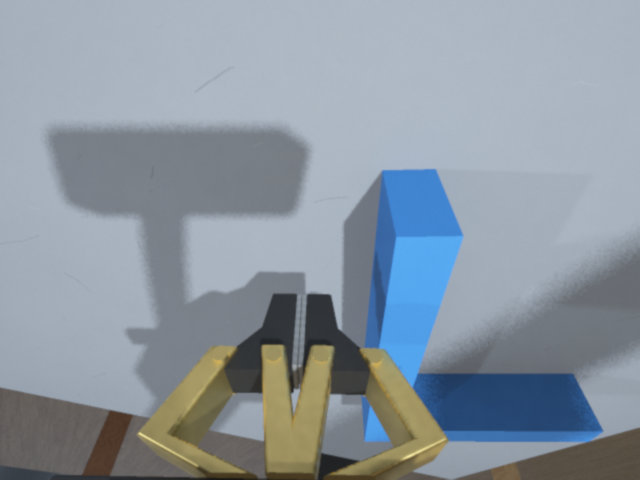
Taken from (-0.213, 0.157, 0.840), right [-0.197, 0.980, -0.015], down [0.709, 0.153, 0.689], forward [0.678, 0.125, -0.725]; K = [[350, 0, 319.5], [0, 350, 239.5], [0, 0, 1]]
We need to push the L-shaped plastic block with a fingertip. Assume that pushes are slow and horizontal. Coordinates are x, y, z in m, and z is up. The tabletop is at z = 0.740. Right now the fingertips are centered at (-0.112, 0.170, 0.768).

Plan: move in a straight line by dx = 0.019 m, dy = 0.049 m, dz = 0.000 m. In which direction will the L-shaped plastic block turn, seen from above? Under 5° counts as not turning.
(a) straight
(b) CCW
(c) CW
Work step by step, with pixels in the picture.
The push goes from (302, 307) to (414, 350).
In the picture, it goes mostly right.
The center of mass is at (434, 372). Projected to the push's height, it's at (439, 396).
The push's line passes above the center of mass.
Pushing right, above the center of mass, turns it clockwise.
Answer: c
